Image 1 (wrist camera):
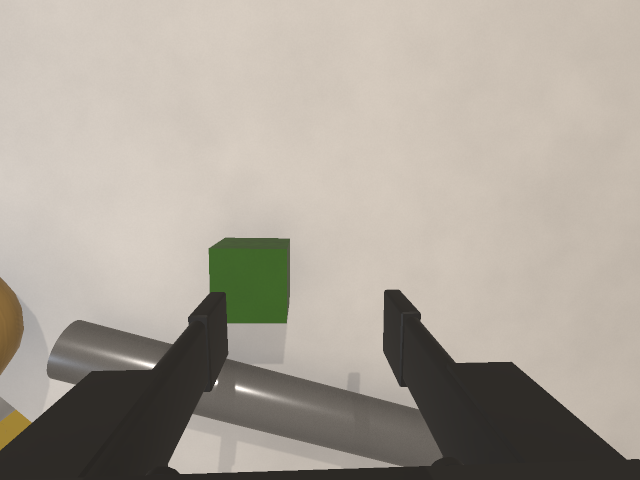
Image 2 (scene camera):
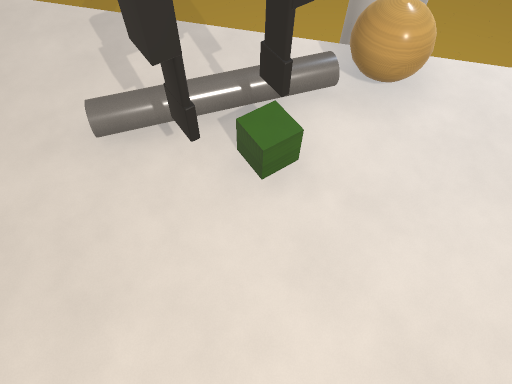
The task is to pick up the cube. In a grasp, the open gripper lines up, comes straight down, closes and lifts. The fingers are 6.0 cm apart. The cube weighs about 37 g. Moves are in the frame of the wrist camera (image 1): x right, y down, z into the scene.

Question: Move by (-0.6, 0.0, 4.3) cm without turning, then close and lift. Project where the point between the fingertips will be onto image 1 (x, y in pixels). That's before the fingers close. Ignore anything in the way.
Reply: (296, 303)

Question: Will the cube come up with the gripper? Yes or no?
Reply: No
